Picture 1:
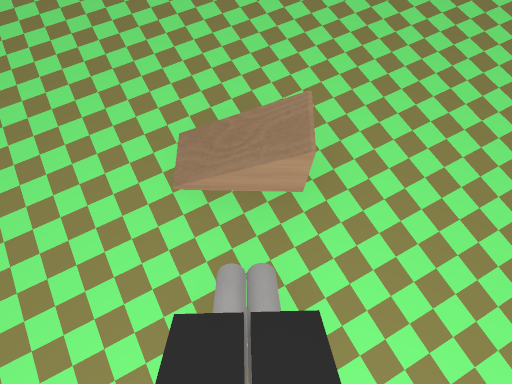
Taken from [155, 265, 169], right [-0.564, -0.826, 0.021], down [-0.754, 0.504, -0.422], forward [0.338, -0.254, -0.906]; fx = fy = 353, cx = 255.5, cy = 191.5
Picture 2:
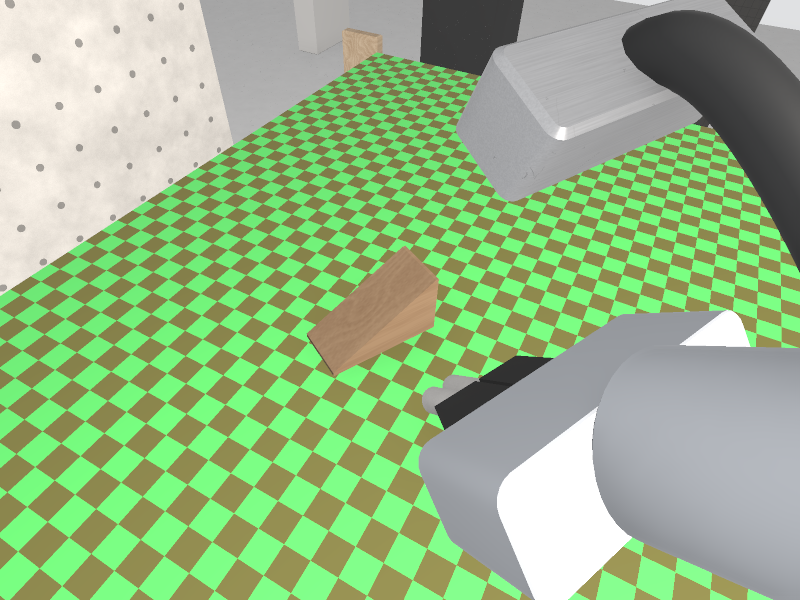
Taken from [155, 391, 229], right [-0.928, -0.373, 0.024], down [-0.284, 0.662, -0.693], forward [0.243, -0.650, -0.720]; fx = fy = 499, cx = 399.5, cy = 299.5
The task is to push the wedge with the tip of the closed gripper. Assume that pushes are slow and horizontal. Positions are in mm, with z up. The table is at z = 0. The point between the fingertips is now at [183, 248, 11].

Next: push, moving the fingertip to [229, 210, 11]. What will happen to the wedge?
It slides along with almost no turn.

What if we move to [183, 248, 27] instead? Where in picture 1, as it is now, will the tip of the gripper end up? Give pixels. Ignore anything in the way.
[246, 266]

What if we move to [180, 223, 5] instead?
[293, 255]

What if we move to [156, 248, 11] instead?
[282, 329]
